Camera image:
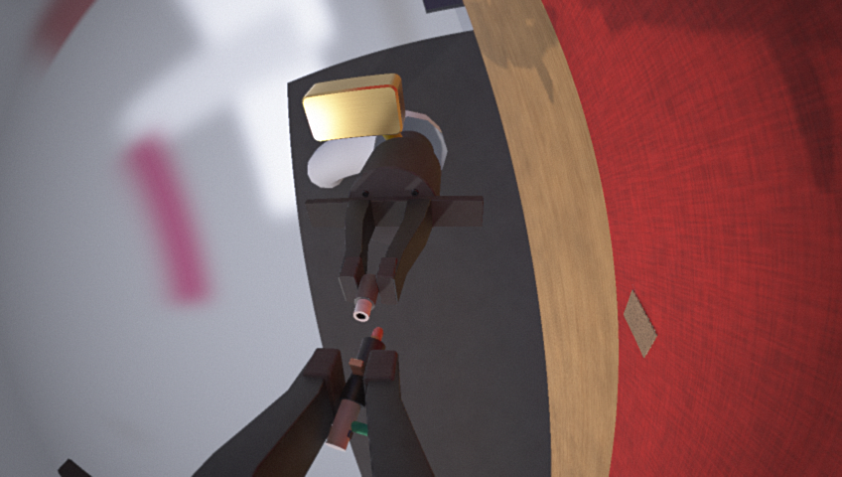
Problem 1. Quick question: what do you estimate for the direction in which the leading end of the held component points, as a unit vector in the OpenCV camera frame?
[0.22, -0.61, 0.76]

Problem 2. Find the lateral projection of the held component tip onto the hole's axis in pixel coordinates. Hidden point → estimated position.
[350, 353]

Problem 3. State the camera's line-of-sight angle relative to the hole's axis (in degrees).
53

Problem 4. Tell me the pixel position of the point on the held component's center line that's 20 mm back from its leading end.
[362, 375]

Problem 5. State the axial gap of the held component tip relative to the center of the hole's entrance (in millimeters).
21

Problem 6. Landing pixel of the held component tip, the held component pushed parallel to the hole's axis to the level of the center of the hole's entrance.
[388, 288]

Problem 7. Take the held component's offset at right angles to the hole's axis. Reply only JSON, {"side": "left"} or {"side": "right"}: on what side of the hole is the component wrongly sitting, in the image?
{"side": "right"}

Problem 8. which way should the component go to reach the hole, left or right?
left

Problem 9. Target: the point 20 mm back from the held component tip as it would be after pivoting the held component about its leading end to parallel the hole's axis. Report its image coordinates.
[369, 376]

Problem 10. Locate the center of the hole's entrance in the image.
[360, 316]

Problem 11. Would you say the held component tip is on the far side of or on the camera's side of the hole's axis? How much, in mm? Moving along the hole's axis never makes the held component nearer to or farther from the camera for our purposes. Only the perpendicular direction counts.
23 mm to the camera's side

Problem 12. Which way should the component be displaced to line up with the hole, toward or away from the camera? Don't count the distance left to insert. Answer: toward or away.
away

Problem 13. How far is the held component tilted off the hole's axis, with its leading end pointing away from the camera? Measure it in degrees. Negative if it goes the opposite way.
-4

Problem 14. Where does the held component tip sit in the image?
[379, 329]
